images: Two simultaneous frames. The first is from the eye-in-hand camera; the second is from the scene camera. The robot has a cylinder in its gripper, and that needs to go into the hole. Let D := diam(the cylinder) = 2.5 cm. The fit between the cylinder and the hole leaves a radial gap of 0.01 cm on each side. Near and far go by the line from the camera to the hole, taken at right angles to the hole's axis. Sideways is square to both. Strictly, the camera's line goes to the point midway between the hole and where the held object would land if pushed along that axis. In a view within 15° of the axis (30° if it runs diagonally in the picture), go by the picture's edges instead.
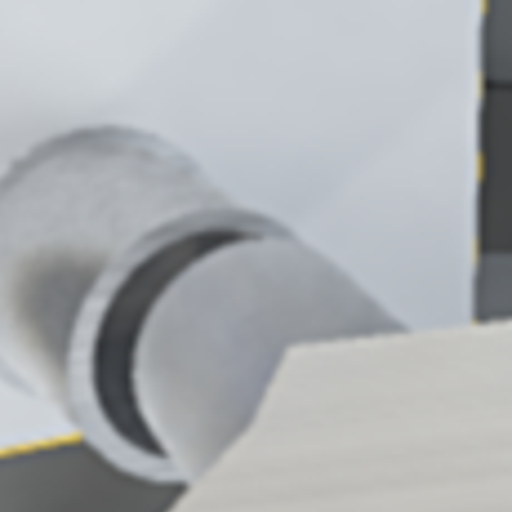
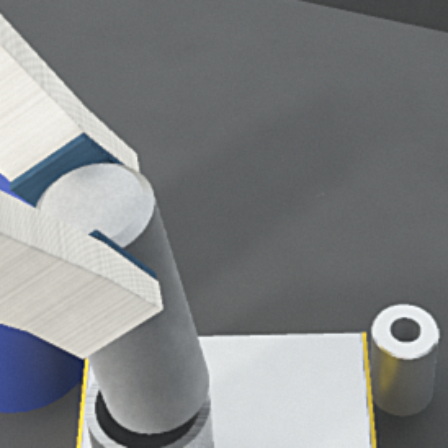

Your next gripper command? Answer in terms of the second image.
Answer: Tilt the cylinder's back end 8° right, pivoting on its tip. Move the cylinder 2.9 mm left. Then push it straight in.
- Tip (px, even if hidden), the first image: [247, 346]
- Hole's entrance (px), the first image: [206, 344]
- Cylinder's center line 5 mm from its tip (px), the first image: [262, 364]
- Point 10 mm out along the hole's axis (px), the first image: [245, 373]
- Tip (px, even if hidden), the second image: [158, 390]
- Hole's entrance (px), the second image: [147, 403]
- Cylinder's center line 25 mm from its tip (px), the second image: [136, 329]
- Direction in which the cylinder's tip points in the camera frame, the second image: [0.16, 0.71, 0.68]
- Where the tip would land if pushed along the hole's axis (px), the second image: [160, 401]
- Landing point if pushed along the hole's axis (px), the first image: [231, 335]
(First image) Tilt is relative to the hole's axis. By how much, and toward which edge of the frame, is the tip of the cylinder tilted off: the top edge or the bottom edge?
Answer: 6° toward the top edge
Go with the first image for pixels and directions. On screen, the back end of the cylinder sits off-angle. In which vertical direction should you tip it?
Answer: Up
